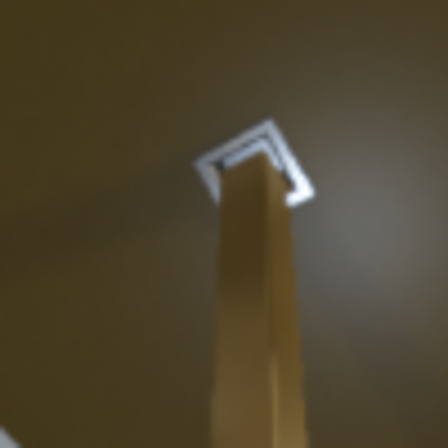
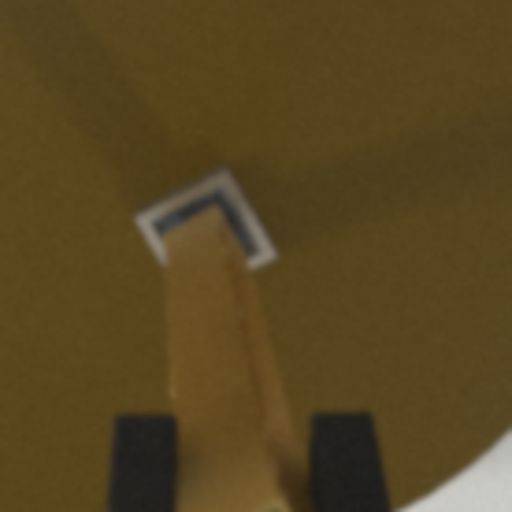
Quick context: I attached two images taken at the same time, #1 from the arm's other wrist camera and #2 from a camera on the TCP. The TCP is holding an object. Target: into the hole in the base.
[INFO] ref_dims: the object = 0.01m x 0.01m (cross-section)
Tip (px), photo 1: [254, 180]
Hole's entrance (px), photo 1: [252, 177]
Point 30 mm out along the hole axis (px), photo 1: [257, 218]
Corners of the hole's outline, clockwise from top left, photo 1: [213, 166], [264, 138], [292, 187], [241, 215]
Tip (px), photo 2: [204, 246]
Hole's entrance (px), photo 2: [206, 237]
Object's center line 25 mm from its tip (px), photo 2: [210, 280]
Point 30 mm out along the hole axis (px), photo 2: [208, 314]
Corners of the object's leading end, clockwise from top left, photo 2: [162, 234], [216, 203], [247, 257], [193, 288]
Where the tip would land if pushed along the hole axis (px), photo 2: [204, 238]
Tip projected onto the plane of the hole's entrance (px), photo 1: [254, 176]
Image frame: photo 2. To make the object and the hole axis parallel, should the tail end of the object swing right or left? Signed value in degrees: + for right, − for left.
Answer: -1.6
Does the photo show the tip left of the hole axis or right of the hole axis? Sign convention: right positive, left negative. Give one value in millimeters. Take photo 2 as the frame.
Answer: -0.3
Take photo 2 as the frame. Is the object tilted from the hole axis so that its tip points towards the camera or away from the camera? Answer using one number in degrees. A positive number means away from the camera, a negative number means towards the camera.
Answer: +10.7
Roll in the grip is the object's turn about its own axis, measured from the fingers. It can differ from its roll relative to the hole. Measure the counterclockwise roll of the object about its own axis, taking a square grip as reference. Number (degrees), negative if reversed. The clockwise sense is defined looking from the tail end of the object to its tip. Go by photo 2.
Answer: +29.3
